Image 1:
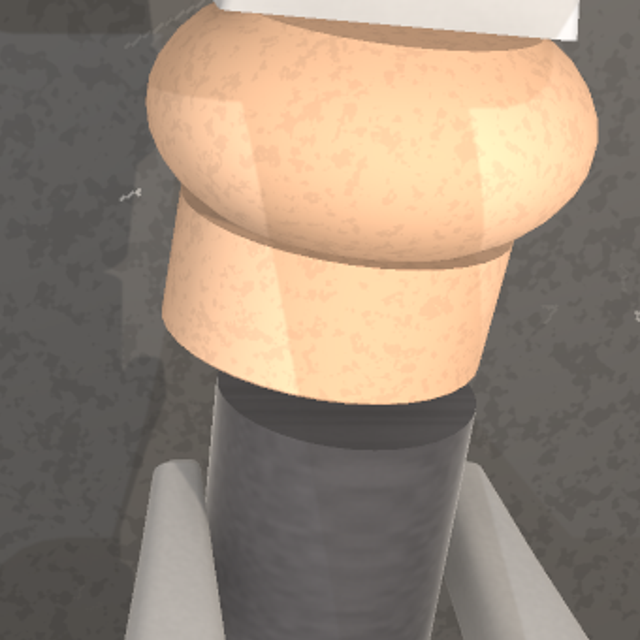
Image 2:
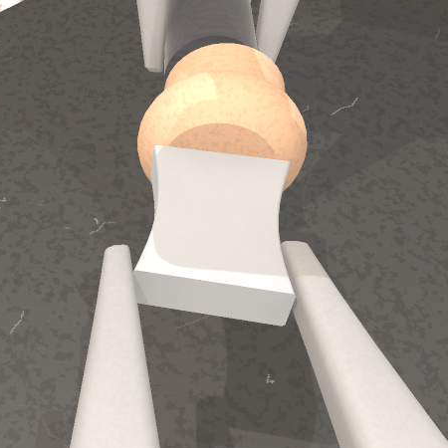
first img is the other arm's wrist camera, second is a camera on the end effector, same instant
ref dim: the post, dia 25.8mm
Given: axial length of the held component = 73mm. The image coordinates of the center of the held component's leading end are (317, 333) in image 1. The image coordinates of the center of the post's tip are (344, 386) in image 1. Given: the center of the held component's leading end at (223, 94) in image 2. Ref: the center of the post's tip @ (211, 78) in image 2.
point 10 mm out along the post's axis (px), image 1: (357, 296)
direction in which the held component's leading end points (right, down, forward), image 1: [-0.08, 0.87, 0.48]
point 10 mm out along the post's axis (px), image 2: (213, 98)
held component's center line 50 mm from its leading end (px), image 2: (214, 221)
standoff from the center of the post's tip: 5.2 mm
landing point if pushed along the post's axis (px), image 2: (222, 84)
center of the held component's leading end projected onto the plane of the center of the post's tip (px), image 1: (311, 379)

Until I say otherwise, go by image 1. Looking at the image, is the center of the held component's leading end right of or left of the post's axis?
left

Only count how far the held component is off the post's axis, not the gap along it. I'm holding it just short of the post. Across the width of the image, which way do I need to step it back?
To the right.

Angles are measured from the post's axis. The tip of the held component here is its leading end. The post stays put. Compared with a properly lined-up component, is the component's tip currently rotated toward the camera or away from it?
The tip is rotated 2° toward the camera.

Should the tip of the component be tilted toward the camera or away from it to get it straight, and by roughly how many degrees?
Away from the camera, 2°

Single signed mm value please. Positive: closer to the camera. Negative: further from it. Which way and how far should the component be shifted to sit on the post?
0.8

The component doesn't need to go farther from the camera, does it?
No, it doesn't.

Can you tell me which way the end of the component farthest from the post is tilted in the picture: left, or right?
Right
